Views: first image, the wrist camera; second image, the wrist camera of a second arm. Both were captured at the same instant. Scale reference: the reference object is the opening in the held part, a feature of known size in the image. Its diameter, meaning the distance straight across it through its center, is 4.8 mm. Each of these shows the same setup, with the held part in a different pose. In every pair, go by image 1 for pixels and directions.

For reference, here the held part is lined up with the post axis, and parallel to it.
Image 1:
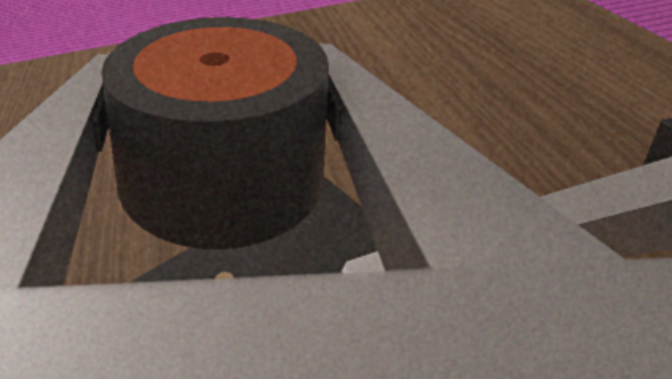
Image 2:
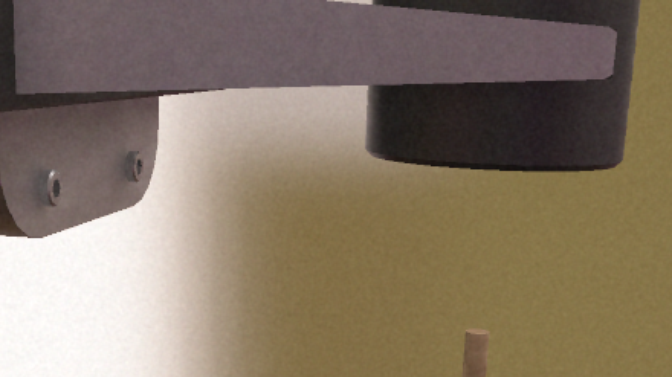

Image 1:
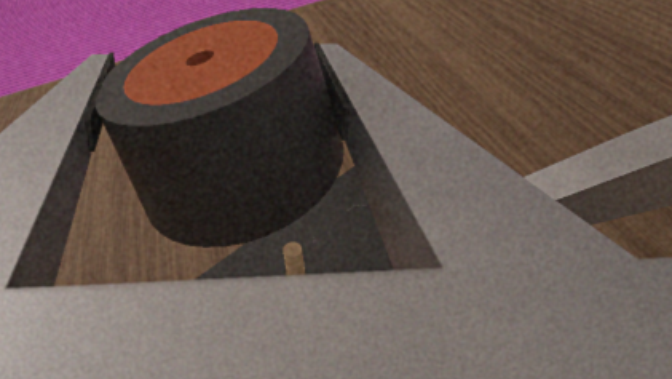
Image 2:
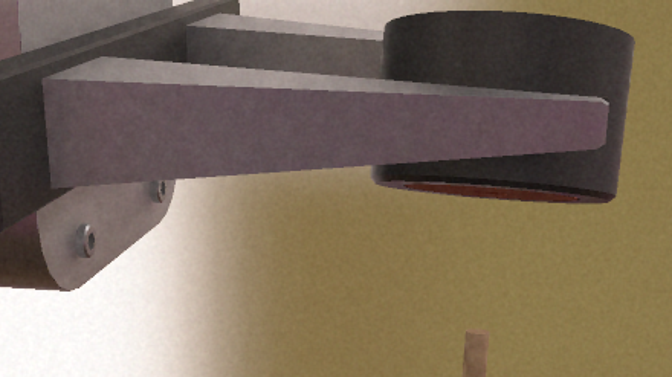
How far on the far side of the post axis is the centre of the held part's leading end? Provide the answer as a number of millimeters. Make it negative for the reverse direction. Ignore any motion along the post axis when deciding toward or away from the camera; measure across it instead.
0
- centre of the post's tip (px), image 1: (292, 249)
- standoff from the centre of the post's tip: 19 mm

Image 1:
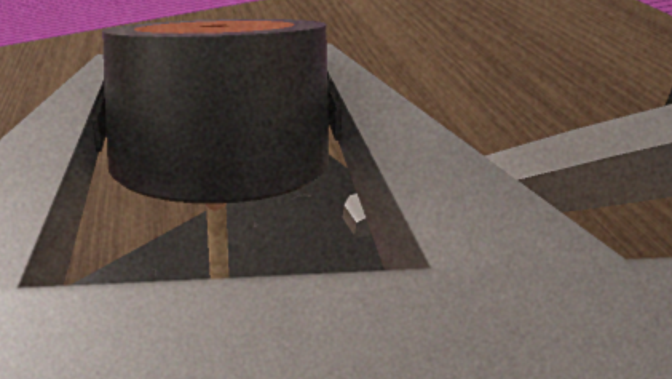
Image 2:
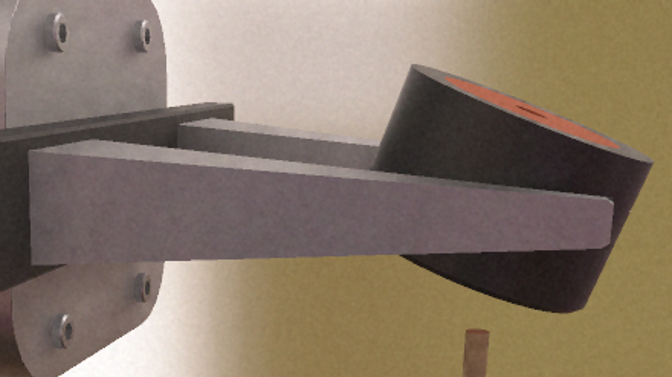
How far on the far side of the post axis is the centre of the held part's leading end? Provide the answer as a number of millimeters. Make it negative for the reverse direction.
-2
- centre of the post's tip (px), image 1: (216, 203)
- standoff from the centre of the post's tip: 10 mm

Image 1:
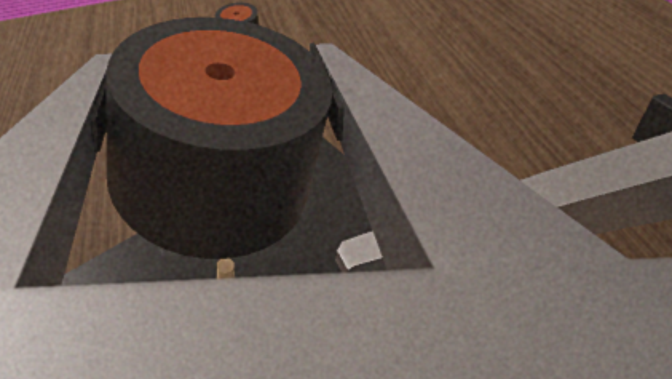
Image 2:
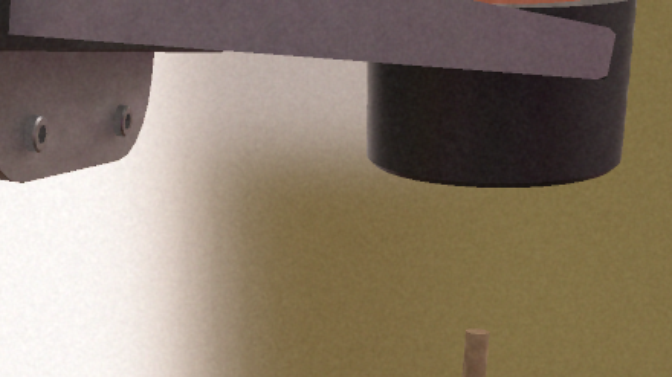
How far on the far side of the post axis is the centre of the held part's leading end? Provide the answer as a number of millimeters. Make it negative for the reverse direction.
0
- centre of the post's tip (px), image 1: (225, 265)
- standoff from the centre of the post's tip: 24 mm

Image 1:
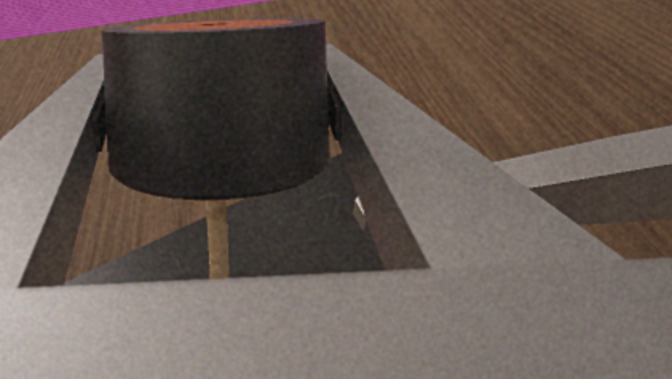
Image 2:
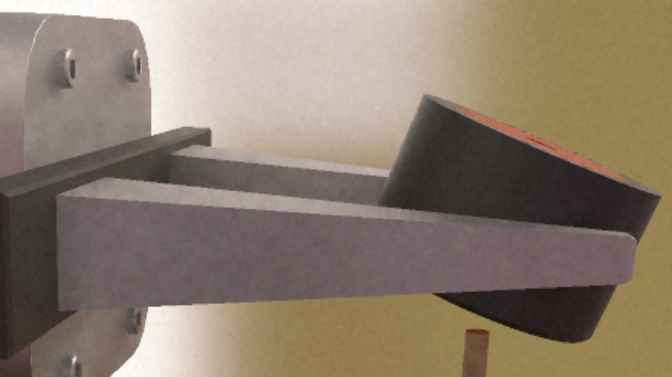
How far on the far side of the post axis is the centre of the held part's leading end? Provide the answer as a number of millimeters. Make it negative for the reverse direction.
-1
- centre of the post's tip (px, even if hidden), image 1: (215, 188)
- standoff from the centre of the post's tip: 6 mm

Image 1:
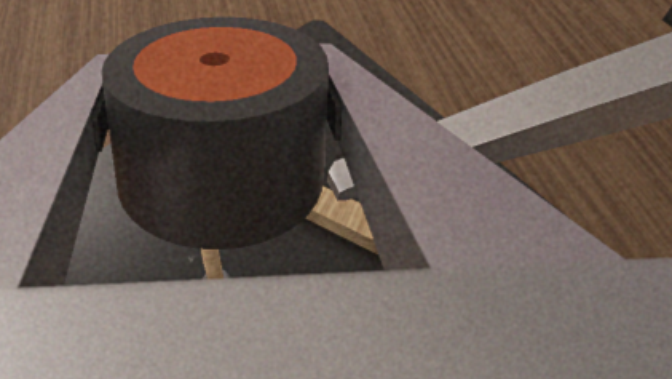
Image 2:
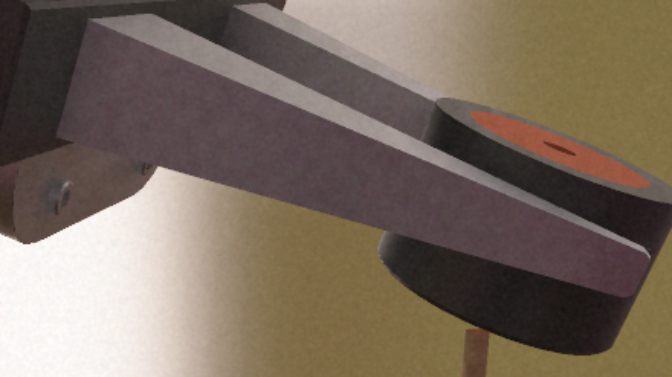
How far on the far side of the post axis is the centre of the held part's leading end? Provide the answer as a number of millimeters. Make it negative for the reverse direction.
1
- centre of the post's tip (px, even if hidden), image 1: (200, 204)
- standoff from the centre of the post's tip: 6 mm
